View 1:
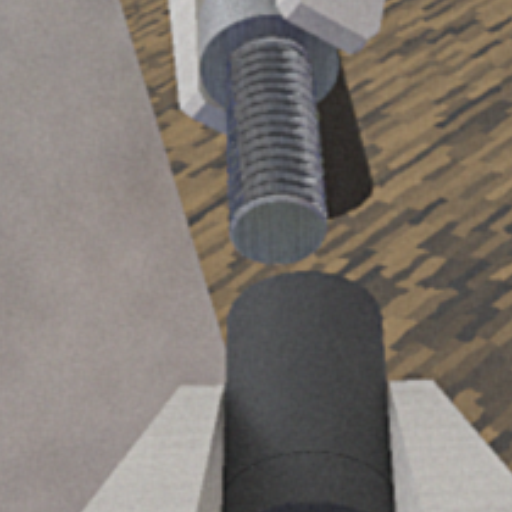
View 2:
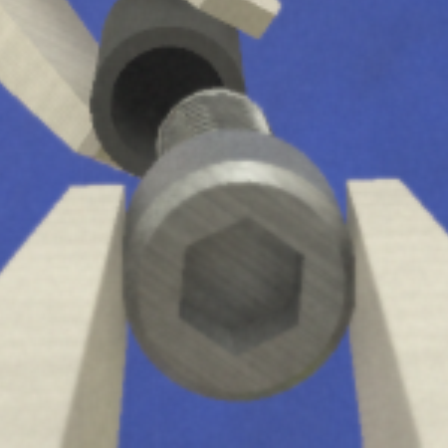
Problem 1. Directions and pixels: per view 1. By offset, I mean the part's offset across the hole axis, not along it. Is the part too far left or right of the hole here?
left
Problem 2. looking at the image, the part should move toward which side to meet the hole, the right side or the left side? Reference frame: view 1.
the right side
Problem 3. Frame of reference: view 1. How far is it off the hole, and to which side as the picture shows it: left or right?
3 mm to the left
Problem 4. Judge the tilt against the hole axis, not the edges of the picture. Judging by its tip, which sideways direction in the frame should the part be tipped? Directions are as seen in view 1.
Left
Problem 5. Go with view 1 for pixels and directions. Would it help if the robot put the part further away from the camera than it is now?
No
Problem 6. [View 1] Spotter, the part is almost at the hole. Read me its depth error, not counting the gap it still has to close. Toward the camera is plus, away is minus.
-4 mm
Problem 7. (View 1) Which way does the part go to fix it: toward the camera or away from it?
Toward the camera, 4 mm.
